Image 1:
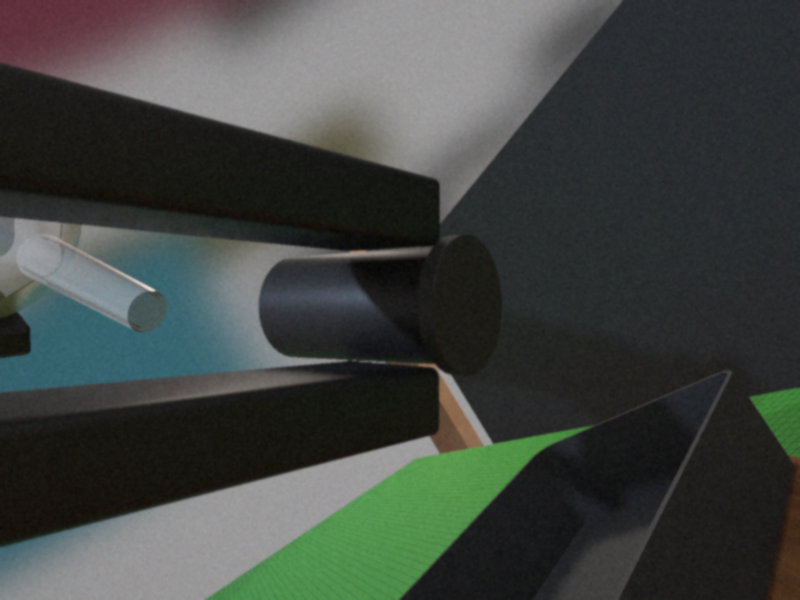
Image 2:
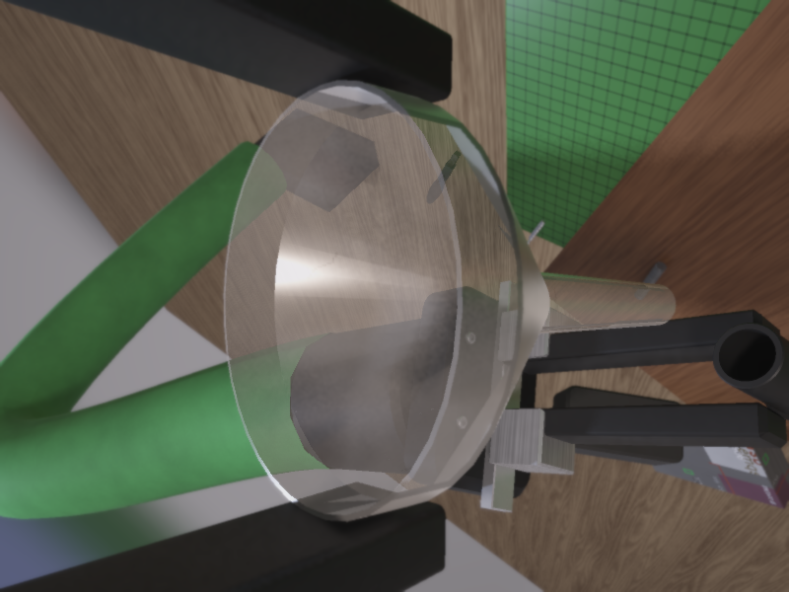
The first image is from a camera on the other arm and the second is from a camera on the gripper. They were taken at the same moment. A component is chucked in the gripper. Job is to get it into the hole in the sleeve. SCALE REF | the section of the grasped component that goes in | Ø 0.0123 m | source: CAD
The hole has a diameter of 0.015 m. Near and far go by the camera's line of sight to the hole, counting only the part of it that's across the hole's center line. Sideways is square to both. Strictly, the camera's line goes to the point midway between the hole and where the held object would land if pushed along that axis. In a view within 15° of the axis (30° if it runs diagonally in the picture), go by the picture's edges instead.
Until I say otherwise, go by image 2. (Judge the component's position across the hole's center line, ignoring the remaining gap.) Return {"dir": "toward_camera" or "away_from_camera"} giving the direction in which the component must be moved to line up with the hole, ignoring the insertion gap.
{"dir": "toward_camera"}
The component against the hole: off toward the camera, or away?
away
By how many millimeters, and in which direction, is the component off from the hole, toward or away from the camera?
2.2 mm away from the camera
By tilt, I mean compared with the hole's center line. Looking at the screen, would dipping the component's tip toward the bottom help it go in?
Yes
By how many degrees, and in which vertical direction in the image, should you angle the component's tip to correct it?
15° down
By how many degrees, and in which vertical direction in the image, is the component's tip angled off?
15° up
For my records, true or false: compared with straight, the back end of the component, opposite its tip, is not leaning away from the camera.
True
